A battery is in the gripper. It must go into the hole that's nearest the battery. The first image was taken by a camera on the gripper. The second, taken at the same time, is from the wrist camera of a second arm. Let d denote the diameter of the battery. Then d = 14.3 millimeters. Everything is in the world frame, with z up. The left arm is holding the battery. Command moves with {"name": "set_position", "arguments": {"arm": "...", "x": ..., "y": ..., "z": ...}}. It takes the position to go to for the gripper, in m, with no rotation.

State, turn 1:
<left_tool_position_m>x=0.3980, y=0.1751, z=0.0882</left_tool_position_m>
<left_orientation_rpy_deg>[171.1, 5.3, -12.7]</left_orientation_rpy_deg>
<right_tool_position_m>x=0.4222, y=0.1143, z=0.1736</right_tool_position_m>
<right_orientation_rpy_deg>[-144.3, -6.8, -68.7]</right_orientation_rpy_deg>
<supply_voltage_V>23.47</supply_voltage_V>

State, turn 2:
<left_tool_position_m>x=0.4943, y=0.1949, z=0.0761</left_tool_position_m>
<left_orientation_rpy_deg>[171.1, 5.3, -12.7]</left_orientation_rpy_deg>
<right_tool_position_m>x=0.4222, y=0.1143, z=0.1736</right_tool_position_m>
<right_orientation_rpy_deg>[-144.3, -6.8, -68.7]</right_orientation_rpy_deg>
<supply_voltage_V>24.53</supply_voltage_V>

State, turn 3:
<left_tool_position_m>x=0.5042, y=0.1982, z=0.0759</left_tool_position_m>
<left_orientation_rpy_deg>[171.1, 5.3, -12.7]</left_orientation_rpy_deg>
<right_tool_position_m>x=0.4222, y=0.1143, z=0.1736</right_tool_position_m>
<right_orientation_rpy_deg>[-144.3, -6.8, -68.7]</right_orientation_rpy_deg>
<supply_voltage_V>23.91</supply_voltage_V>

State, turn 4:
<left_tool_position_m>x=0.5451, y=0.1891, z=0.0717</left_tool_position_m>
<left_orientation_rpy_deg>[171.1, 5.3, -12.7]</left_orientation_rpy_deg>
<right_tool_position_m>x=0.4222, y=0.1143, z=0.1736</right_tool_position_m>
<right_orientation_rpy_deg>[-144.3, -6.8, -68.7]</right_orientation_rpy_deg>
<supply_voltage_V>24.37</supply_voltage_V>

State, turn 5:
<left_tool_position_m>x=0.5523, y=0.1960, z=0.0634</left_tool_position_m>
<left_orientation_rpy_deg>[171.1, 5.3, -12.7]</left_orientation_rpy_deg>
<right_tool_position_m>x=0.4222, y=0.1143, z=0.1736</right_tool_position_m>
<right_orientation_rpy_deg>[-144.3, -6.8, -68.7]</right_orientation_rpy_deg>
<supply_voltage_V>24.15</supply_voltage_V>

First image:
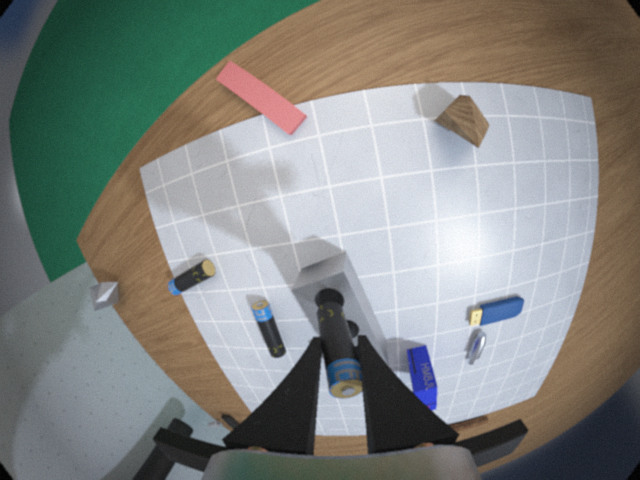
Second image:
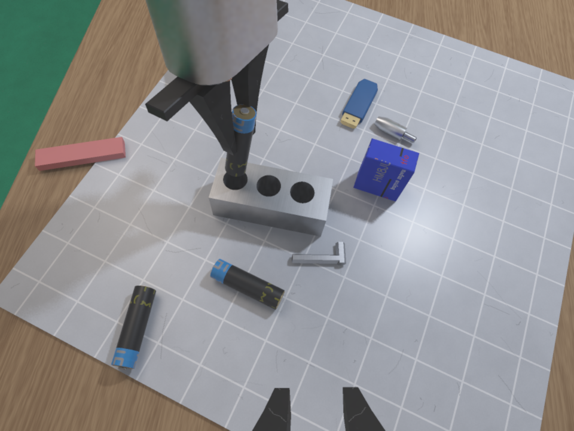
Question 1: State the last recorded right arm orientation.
[-144.3, -6.8, -68.7]
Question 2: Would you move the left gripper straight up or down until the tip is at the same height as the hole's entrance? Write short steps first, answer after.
Now at x=0.5523, y=0.1960, z=0.0634
Move by x=0.0000, y=0.0000, z=-0.0116
x: 0.5523 + 0.0000 = 0.5523
y: 0.1960 + 0.0000 = 0.1960
z: 0.0634 - 0.0116 = 0.0518
Answer: {"name": "set_position", "arguments": {"arm": "left", "x": 0.5523, "y": 0.1960, "z": 0.0518}}
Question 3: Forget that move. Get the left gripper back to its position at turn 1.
{"name": "set_position", "arguments": {"arm": "left", "x": 0.3980, "y": 0.1751, "z": 0.0882}}
